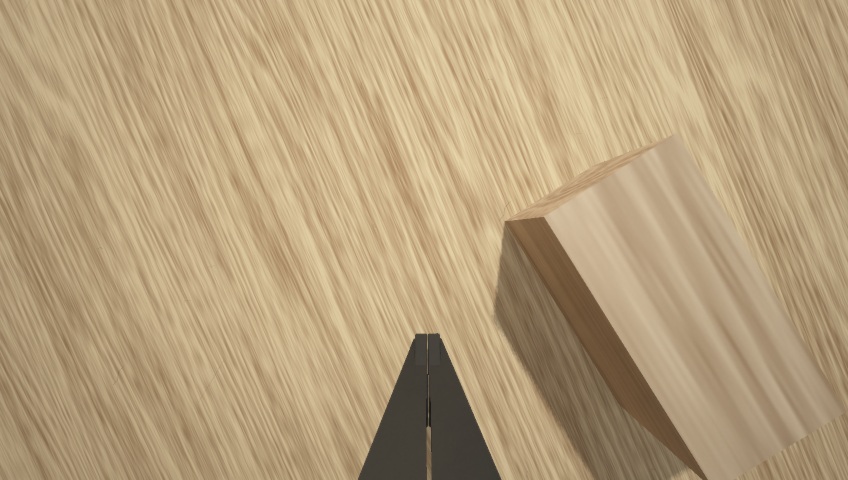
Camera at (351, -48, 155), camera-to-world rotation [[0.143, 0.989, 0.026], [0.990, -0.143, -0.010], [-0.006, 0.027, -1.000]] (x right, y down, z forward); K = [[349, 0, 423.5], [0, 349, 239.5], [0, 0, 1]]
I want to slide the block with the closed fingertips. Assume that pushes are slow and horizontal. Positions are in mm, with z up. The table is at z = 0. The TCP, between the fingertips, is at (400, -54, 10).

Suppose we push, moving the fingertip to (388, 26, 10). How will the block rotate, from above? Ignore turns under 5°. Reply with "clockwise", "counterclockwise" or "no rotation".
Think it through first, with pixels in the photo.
The push goes from (427, 347) to (614, 293).
In the photo, it goes mostly right.
The center of mass is at (642, 297). Projected to the push's height, it's at (618, 290).
The push's line passes through the center of mass.
Pushing right, through the center of mass, slides it with almost no turn.
Answer: no rotation
